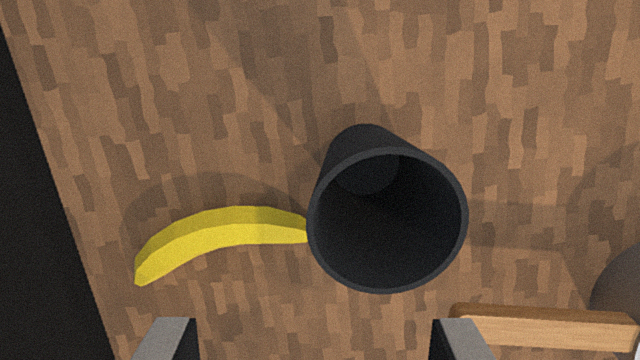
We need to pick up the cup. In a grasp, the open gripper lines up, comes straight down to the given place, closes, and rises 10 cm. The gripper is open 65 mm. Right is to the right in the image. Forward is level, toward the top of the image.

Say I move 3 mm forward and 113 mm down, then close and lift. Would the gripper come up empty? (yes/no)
no

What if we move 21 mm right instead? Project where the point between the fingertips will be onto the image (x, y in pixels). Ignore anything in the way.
(387, 349)
